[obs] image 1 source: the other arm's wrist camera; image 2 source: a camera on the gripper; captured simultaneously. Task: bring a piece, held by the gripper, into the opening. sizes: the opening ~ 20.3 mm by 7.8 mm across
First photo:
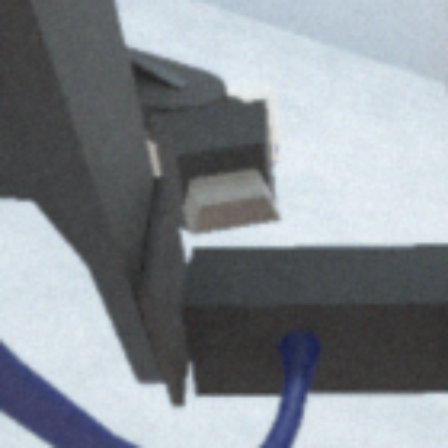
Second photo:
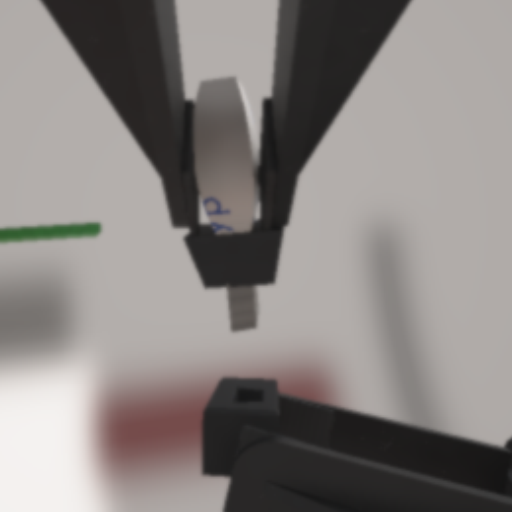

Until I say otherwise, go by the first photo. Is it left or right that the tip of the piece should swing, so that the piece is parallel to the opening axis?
left
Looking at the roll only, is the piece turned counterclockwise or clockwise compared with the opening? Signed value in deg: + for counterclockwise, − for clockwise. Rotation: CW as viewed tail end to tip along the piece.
-2
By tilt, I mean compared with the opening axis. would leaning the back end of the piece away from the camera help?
no
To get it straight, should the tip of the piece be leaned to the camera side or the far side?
Lean it 7° to the far side.
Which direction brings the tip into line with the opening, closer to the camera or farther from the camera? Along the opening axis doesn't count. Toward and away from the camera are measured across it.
closer
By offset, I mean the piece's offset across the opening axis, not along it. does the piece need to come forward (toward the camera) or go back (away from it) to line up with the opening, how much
forward, 1.6 mm
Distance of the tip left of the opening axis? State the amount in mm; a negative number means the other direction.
12.5
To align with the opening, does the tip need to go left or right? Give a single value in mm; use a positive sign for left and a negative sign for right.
-12.5
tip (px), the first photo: [235, 214]
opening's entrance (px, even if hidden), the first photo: [301, 282]
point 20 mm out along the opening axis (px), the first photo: [302, 217]
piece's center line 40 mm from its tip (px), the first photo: [206, 133]
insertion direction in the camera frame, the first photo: [0.00, 0.67, -0.74]
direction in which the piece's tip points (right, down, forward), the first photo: [0.24, 0.58, -0.78]
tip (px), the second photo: [246, 320]
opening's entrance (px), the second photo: [248, 394]
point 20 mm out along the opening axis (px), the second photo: [248, 321]
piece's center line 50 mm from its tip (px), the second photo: [227, 126]
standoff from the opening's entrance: 21.2 mm
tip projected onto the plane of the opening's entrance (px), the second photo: [246, 405]
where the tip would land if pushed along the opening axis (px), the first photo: [226, 284]
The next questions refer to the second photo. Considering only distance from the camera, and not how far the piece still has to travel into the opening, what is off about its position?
It is too close to the camera
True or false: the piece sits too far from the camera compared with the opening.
False
